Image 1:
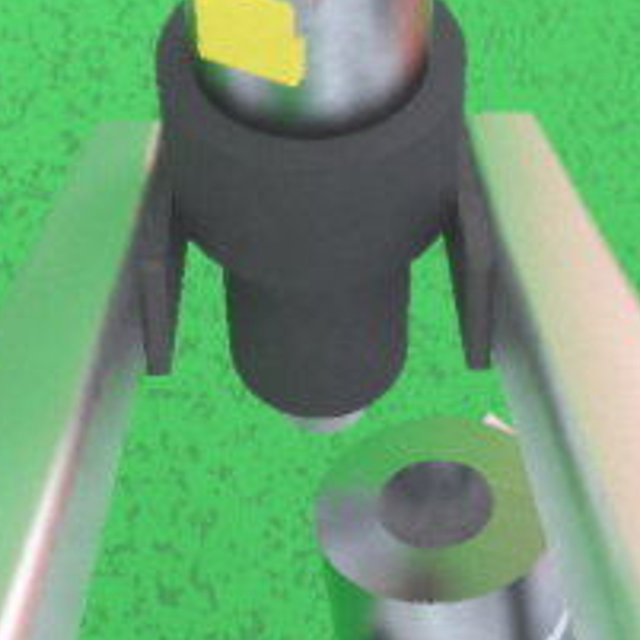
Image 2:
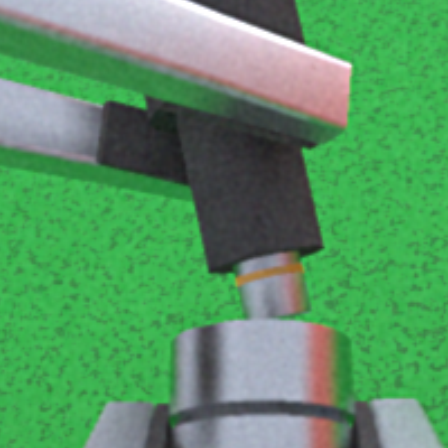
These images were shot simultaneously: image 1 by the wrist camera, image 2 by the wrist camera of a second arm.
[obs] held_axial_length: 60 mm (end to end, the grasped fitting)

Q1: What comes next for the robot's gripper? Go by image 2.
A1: Swing the grasped fitting's rear end 11 deg to the right and 14 deg further from the camera, pivoting on its tip. Move the grasped fitting 2 mm to the left and 11 mm nearer to the camera. Then slide it straight in.
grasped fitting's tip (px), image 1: (320, 391)
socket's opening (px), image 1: (435, 502)
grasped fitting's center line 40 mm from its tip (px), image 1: (310, 64)
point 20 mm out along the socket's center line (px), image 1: (407, 309)
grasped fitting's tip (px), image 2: (279, 318)
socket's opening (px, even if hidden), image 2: (260, 346)
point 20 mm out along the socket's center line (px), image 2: (258, 188)
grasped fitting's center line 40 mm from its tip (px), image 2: (215, 25)
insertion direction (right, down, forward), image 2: [0.00, 0.93, -0.37]
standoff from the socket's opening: 7 mm
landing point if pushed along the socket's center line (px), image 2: (280, 370)
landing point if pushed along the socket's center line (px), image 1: (330, 452)
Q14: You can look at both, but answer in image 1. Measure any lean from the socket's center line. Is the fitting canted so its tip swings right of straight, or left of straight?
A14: Left
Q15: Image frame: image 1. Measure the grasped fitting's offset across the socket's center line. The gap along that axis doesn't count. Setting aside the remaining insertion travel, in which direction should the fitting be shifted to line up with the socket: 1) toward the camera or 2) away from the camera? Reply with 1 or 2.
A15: 1
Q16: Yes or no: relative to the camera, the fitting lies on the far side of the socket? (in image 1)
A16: Yes
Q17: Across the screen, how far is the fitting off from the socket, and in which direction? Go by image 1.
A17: 8 mm to the left
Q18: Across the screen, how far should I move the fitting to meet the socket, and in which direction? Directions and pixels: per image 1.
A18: 8 mm to the right
